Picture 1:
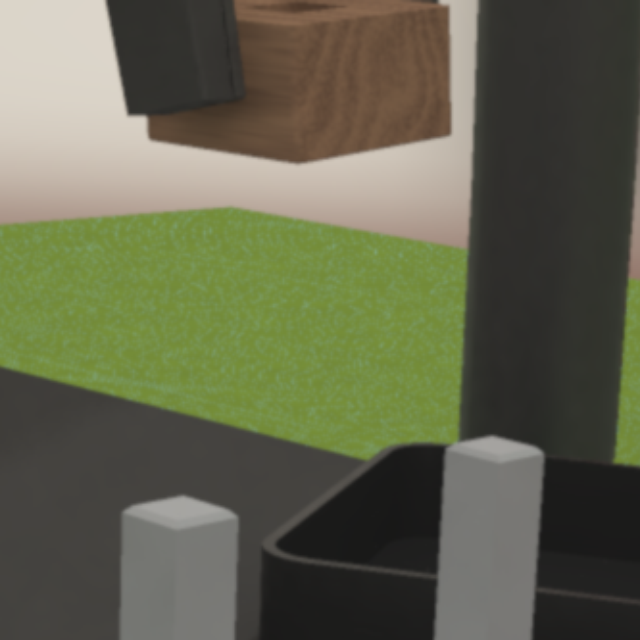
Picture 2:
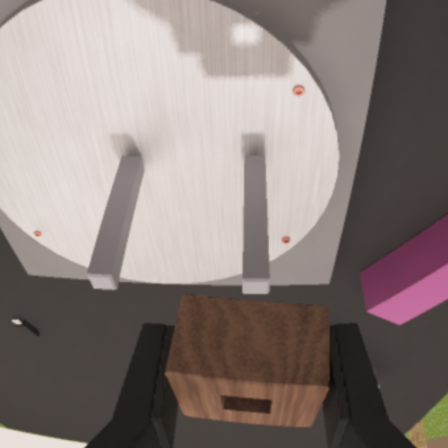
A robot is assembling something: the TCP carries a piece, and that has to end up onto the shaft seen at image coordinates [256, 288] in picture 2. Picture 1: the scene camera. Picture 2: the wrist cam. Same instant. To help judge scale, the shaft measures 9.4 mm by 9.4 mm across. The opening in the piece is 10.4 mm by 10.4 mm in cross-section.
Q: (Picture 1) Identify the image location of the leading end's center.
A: (300, 137)
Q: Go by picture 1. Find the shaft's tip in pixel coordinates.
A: (495, 445)
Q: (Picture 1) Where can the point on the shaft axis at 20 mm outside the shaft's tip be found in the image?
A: (504, 297)
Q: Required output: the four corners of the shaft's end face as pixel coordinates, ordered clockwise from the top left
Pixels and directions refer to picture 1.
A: (454, 443), (492, 436), (536, 447), (498, 455)
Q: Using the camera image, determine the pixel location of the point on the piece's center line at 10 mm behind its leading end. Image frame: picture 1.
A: (297, 65)
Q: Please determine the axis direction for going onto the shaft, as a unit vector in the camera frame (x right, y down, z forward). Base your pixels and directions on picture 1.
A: [-0.07, 0.96, 0.27]
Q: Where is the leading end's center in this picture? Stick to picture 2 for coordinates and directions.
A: (254, 333)
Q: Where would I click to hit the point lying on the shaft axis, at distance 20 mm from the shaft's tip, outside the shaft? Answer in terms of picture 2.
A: (256, 339)
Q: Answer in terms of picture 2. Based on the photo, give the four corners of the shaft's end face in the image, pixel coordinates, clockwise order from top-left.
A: (244, 282), (267, 282), (266, 293), (245, 293)
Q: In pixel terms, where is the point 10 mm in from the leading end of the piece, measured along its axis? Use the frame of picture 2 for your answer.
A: (250, 372)
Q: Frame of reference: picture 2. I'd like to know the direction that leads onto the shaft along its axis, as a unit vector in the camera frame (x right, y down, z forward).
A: [0.00, -0.66, 0.75]
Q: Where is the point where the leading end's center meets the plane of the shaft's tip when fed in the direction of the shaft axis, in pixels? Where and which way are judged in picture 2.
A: (253, 216)
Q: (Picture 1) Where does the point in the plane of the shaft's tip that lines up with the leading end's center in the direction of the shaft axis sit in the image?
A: (290, 394)
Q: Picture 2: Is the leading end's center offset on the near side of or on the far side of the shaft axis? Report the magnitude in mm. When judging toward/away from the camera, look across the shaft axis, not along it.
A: 38 mm to the near side
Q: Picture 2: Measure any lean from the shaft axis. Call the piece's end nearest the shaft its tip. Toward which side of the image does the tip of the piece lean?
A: Right
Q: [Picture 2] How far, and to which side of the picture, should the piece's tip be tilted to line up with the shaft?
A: 5.7° to the left
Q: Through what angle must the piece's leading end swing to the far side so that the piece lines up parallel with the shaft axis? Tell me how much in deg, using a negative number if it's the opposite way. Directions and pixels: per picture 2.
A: -0.4
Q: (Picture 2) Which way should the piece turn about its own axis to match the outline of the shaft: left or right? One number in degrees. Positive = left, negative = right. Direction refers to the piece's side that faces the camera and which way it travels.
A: 0.0
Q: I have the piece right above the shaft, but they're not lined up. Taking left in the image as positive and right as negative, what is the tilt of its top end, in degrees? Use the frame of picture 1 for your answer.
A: 4.1°
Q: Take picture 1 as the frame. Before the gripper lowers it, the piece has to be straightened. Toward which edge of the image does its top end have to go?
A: Right
